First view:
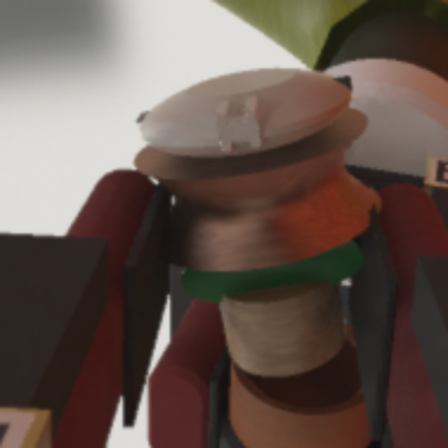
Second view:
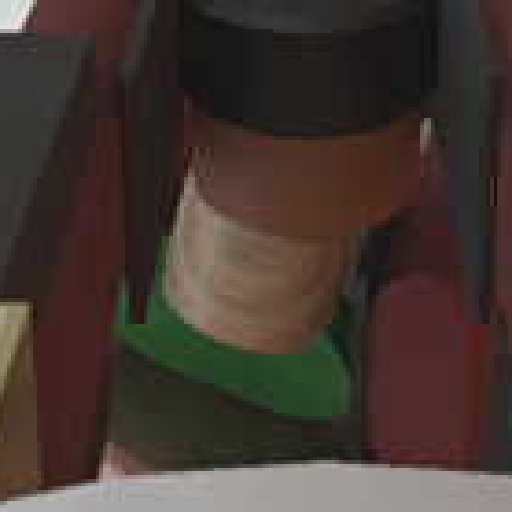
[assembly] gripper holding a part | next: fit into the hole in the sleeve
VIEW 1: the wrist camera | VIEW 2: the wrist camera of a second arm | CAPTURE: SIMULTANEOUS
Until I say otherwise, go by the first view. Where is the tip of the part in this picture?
(288, 343)

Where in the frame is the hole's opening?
(306, 359)

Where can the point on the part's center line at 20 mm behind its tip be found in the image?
(268, 233)

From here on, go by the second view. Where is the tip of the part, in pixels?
(276, 189)

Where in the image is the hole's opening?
(306, 169)

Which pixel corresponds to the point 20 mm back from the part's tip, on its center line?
(232, 349)

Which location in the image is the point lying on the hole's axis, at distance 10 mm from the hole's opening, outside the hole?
(305, 249)

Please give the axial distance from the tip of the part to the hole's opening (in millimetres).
3

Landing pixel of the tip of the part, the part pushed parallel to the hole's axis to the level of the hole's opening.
(276, 169)

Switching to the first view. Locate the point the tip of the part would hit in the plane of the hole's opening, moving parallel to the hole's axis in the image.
(287, 355)

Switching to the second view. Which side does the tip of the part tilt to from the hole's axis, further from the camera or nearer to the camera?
further

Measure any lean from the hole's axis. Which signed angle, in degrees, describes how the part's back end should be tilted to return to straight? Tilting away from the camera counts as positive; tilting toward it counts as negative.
+4.3°

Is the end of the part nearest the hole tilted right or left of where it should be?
right

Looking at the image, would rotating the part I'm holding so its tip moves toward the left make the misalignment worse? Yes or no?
No
